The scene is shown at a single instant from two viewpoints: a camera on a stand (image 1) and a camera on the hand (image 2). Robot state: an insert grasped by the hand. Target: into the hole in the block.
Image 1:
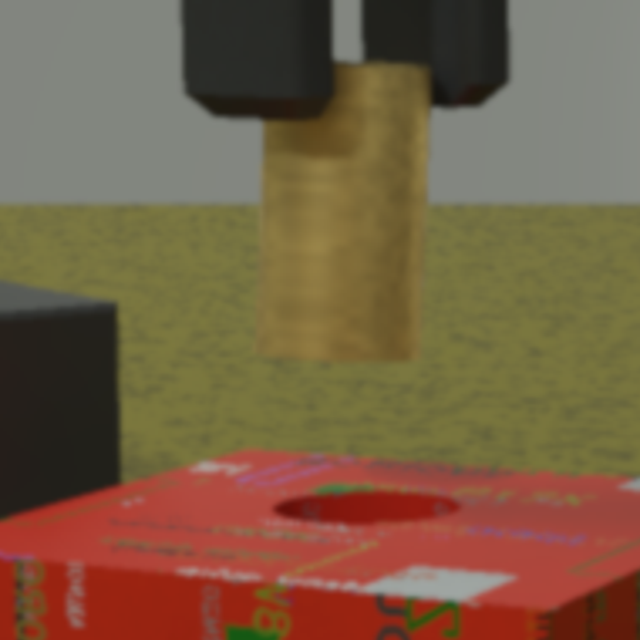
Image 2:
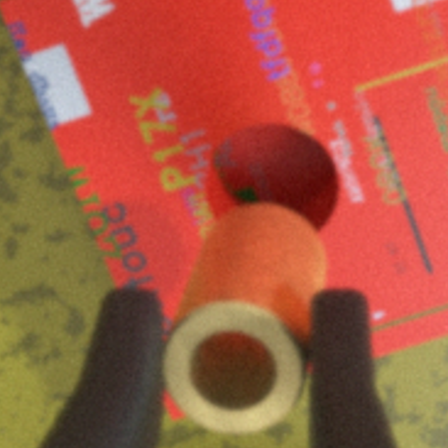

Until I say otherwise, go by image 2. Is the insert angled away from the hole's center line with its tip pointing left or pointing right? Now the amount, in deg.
4° right
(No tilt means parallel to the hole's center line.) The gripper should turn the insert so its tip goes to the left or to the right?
So the tip goes to the left.
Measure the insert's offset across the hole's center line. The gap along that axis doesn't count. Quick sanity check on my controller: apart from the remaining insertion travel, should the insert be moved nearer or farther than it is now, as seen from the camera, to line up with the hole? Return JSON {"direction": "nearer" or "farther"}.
{"direction": "nearer"}
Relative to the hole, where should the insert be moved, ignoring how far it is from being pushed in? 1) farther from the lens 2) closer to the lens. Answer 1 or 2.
2
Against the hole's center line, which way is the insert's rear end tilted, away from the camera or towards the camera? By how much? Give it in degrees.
1° away
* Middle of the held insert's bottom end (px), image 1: [337, 354]
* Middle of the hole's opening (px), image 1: [367, 507]
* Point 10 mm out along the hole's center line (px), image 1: [365, 385]
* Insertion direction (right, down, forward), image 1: [0.01, 1.00, 0.09]
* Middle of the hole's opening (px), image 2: [271, 187]
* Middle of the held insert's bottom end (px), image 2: [263, 262]
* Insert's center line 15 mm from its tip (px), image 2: [245, 326]
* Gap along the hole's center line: 12.1 mm
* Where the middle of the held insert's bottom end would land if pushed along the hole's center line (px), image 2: [267, 219]
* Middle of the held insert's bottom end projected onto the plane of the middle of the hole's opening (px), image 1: [340, 500]
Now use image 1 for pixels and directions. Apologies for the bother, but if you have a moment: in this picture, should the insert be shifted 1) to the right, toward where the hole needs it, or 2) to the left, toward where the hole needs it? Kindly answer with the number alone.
1
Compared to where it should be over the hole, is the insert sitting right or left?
left
